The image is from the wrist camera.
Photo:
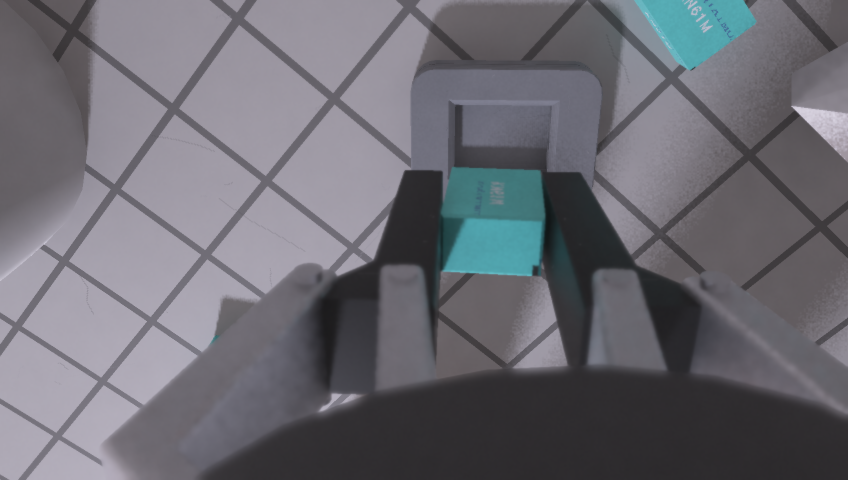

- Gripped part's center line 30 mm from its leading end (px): [491, 244]
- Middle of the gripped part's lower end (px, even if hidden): [494, 193]
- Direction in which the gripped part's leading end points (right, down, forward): [0.12, -0.42, 0.90]
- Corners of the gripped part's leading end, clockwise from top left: [454, 168], [537, 171], [534, 218], [453, 214]
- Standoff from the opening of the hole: 45.5 mm
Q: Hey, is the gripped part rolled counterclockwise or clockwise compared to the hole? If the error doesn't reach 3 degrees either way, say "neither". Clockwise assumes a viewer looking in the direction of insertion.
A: neither
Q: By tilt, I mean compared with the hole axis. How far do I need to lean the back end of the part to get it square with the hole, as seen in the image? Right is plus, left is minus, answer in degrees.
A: 4°
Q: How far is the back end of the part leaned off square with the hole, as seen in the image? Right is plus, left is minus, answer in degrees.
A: -4°
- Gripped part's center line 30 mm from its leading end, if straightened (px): [501, 244]
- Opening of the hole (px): [502, 141]
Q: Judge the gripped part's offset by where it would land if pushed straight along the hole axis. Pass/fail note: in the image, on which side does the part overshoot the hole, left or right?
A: Left
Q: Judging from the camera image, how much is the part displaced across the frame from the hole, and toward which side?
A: 4.3 mm toward the left
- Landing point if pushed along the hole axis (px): [488, 141]
